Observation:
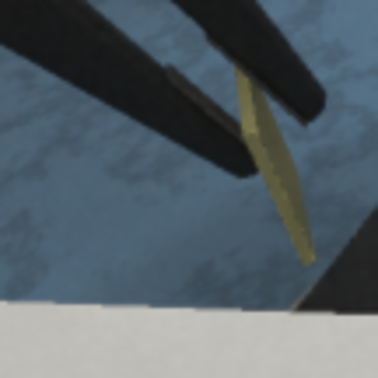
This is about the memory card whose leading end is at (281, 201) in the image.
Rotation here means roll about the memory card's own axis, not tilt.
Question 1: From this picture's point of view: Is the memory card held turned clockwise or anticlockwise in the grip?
clockwise
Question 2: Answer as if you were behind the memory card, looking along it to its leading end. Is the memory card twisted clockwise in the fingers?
no
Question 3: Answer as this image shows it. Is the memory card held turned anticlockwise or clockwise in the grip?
clockwise
